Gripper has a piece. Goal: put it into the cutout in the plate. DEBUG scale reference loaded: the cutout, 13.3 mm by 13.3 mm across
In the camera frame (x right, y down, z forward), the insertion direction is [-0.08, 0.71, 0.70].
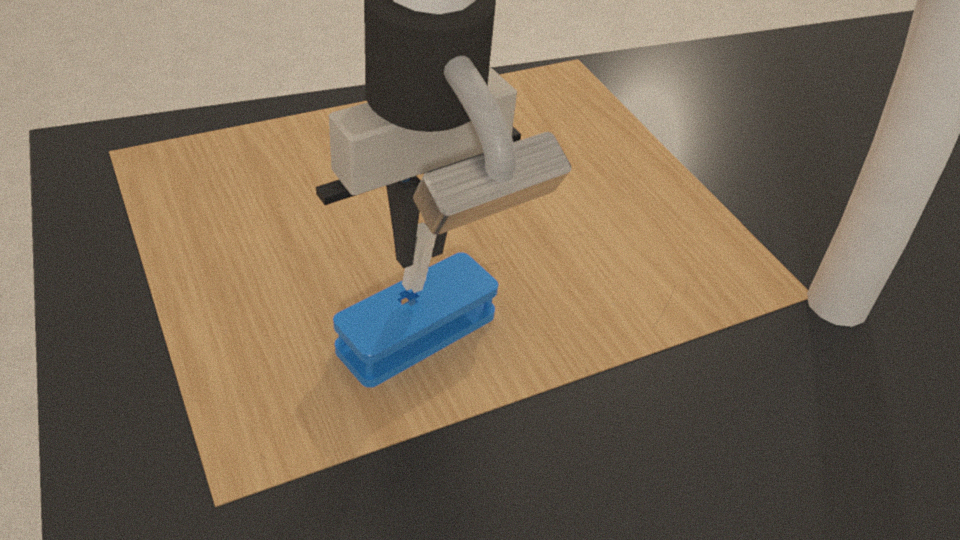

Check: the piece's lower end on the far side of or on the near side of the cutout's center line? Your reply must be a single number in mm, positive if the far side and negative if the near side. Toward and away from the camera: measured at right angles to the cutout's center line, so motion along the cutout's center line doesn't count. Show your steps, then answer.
Tip at (413, 283), cutout at (408, 297)
Gap along the axis ≈ 10.3 mm
Pushed straight in, it lands at (412, 295)
Its miss has a component of 2.5 px to the far side
Scale that way ≈ 1.16 px/mm
Offset = 2.5 / 1.16 = 2.2 mm
Answer: 2.2
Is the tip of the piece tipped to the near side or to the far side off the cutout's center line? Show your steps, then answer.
Tip at (413, 283)
30 mm back along its center line: (420, 252)
If it were straight, that would be at (414, 248)
The difference has a component of 3.5 px to the near side
At about 1.16 px/mm, that's 3.5 / 1.16 = 3.0 mm
Its back end leans asin(3.0 / 30) = 6° that way, so its tip points to the far side
Answer: Far side
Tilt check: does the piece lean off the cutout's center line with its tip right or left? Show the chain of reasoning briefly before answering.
Tip at (413, 283)
30 mm back along its center line: (420, 252)
If it were straight, that would be at (414, 248)
The difference has a component of 6.0 px right
At about 1.69 px/mm, that's 6.0 / 1.69 = 3.6 mm
Its back end leans asin(3.6 / 30) = 7° that way, so its tip points left
Answer: Left
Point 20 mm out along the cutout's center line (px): (409, 275)
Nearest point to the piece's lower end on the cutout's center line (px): (408, 286)
